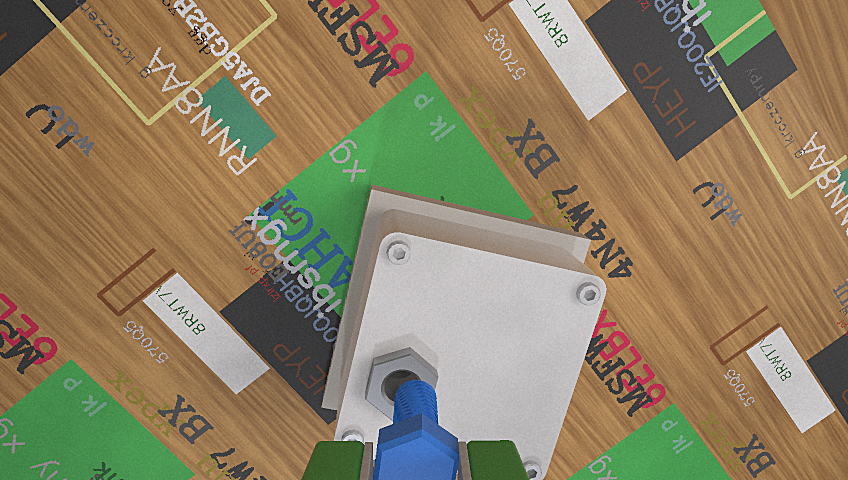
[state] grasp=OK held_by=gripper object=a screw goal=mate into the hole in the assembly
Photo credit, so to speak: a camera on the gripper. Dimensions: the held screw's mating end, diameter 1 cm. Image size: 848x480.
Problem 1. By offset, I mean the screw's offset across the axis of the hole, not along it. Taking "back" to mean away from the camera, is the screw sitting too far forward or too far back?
too far forward
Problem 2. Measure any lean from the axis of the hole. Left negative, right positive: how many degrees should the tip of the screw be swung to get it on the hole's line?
-4°
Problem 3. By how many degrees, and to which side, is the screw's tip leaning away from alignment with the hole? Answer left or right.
4 degrees, right
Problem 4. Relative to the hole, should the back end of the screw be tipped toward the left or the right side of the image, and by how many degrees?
Toward the right side, 4 degrees
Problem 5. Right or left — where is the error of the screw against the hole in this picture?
Right
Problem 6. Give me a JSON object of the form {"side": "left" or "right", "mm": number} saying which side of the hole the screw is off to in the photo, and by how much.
{"side": "right", "mm": 3.2}
